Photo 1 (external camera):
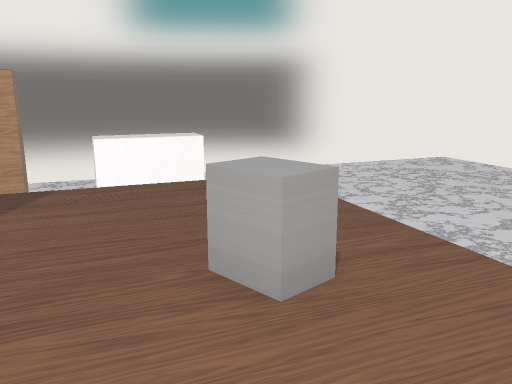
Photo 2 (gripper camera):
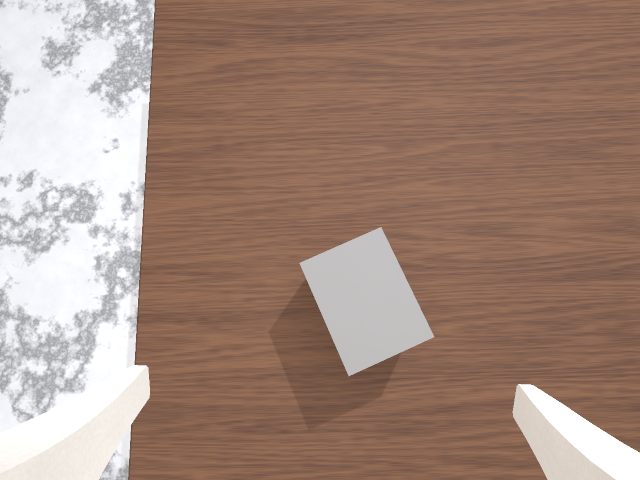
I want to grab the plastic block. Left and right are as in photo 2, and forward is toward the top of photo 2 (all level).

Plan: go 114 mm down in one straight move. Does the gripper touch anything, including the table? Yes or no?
No
